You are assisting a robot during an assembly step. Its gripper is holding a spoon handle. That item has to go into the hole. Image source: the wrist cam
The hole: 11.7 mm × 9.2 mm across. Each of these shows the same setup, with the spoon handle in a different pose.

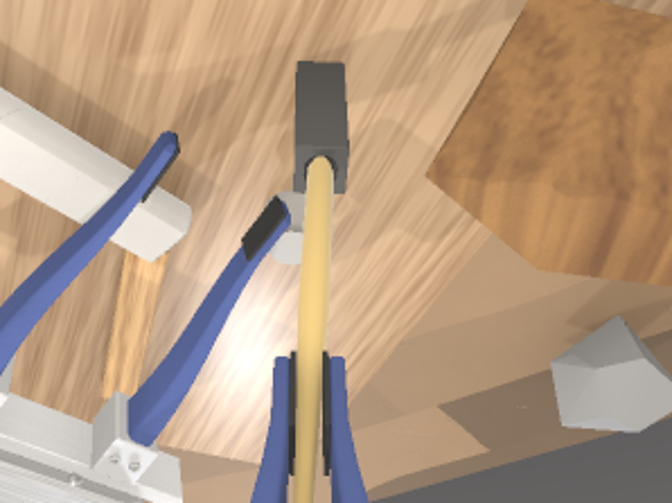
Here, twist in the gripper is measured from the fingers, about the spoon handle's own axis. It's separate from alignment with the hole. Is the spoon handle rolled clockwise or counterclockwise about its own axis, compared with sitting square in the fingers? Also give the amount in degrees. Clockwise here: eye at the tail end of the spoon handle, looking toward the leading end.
counterclockwise, 13.7°

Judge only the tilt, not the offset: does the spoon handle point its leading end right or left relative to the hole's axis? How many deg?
right, 2.6°

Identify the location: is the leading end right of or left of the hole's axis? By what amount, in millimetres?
0 mm

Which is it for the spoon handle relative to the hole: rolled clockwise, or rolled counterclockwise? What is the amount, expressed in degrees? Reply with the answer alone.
counterclockwise, 16.0°

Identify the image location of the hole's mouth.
(320, 171)

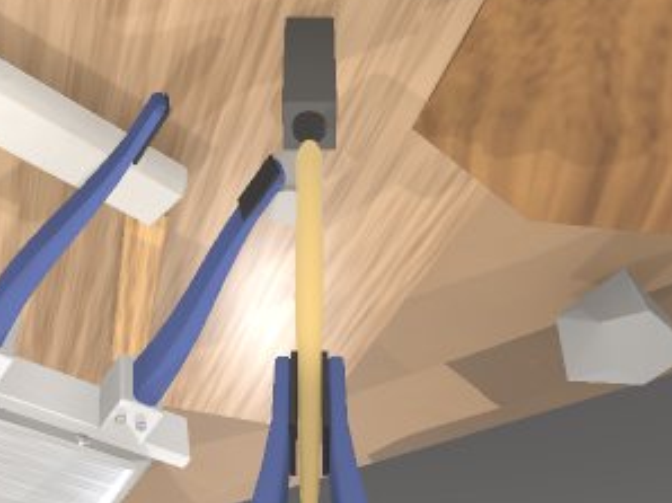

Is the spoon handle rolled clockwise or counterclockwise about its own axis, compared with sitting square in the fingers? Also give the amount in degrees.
0.0°

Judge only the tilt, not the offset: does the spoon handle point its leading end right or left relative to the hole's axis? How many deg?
0.0°

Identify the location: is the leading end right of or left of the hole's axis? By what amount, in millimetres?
0 mm

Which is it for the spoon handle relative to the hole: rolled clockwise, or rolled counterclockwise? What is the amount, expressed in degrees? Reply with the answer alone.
0.0°

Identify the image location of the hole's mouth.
(309, 127)

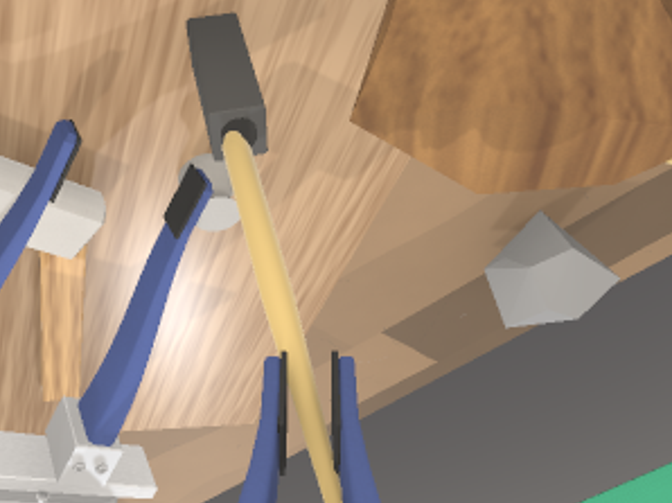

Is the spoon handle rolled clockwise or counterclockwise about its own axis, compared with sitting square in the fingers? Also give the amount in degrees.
counterclockwise, 23.1°

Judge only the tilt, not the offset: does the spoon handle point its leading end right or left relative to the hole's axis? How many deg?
left, 0.6°

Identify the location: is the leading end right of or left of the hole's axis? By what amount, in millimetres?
left, 2 mm

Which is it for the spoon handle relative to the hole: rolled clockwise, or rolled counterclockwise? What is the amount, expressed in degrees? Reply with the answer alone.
counterclockwise, 23.9°

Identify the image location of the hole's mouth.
(239, 135)

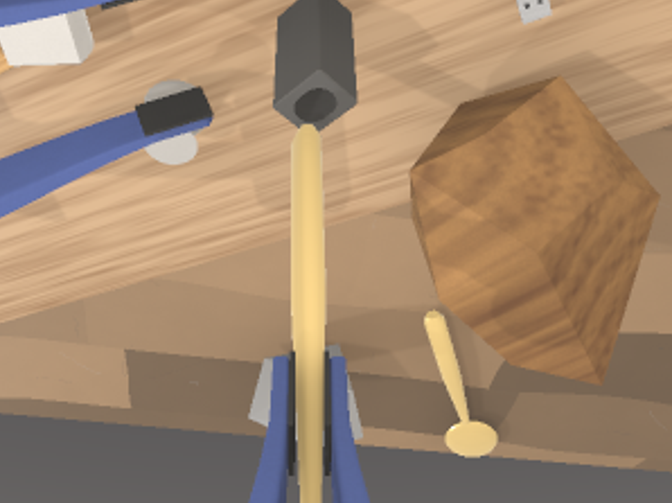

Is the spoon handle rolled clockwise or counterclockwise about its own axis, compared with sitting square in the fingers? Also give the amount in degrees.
clockwise, 30.3°

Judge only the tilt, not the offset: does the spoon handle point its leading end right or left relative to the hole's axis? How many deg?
left, 0.7°

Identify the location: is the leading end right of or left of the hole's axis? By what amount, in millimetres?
left, 2 mm

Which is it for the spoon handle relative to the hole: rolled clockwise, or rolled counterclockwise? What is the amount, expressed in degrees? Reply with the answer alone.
counterclockwise, 15.8°

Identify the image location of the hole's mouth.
(315, 105)

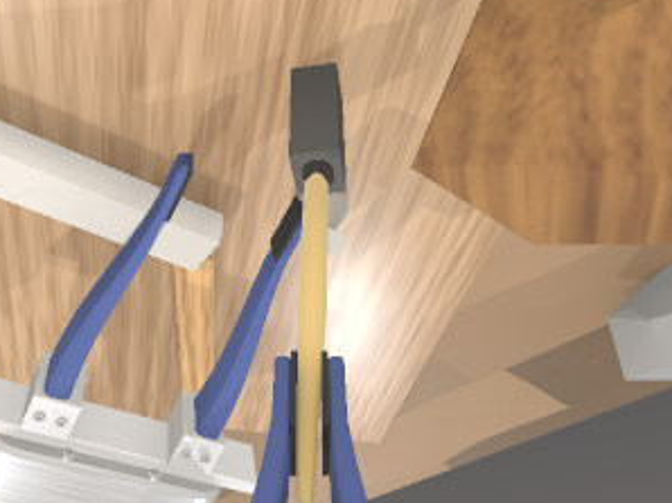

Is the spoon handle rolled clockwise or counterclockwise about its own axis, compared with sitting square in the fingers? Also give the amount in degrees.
counterclockwise, 2.6°

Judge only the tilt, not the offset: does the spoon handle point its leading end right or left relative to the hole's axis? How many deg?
right, 1.4°

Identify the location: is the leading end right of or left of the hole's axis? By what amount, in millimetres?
left, 1 mm

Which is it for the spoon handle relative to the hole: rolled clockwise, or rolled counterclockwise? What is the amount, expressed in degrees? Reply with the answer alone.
clockwise, 6.1°

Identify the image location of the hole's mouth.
(318, 174)

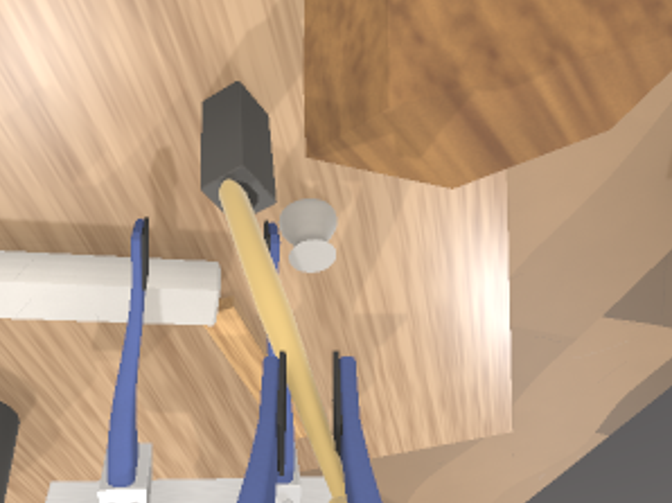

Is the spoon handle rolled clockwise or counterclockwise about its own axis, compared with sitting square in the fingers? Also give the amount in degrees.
counterclockwise, 30.5°

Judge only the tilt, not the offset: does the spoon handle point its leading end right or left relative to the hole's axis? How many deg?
left, 10.5°

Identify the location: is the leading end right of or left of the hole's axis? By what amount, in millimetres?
left, 3 mm

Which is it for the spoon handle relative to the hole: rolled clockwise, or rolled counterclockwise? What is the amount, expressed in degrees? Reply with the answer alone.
clockwise, 2.5°

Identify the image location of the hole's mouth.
(239, 196)

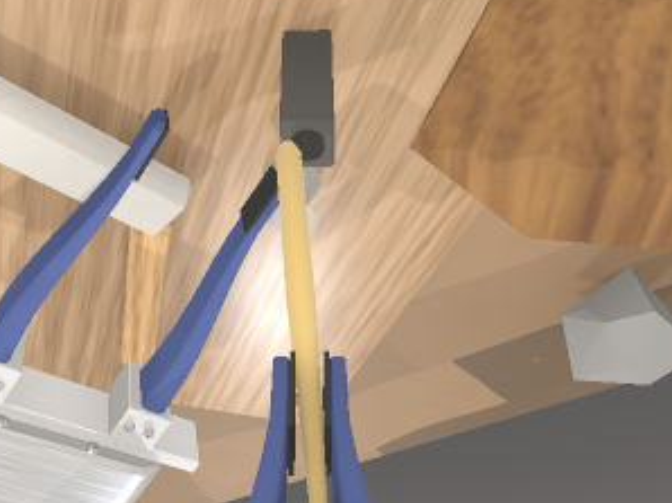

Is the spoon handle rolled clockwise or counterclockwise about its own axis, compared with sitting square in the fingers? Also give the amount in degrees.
clockwise, 0.9°

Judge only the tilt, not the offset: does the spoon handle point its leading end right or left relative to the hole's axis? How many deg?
left, 4.3°

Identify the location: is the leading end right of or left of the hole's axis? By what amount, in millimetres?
left, 5 mm

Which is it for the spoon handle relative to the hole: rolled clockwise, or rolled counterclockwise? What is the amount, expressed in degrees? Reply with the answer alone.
clockwise, 2.2°

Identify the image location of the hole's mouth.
(307, 145)

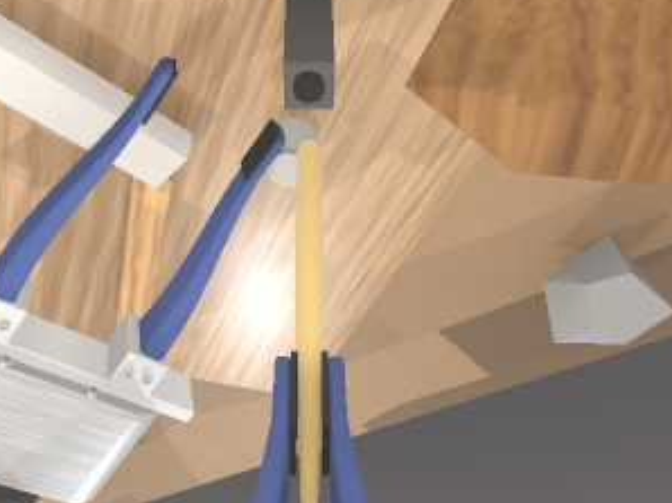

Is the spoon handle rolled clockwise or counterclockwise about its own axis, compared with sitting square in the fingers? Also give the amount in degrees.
0.0°

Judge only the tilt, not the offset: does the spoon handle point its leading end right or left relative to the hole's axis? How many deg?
right, 0.1°

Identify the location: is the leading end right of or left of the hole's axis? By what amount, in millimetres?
0 mm

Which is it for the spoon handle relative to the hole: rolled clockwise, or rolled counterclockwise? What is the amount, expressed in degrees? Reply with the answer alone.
counterclockwise, 0.3°

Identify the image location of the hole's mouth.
(308, 87)
